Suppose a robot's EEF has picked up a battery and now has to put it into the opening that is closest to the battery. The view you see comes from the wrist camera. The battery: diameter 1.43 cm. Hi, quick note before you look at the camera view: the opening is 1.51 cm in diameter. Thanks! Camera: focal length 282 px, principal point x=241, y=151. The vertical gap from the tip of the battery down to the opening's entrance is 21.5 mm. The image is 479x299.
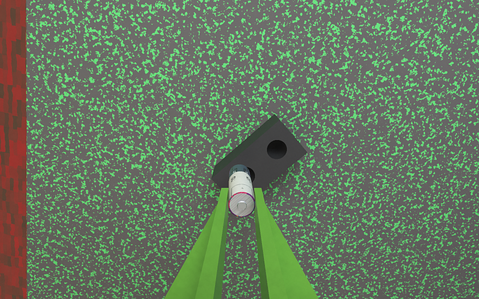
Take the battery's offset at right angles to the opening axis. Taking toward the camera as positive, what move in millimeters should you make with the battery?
-10 mm
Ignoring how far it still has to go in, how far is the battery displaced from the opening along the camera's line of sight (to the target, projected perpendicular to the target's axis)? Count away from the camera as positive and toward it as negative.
-10 mm
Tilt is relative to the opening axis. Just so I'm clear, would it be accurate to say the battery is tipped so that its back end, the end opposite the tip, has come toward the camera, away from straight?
Yes
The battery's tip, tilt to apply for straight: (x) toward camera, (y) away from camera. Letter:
x
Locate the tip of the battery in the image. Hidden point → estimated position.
x=239, y=174
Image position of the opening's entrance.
x=245, y=176
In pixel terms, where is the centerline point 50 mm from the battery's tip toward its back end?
x=241, y=204
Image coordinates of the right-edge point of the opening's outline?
x=255, y=176
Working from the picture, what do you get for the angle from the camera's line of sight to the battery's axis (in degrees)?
19°
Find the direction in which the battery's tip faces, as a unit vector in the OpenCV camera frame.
[-0.03, -0.24, 0.97]
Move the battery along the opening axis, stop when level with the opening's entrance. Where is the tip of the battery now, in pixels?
x=239, y=164
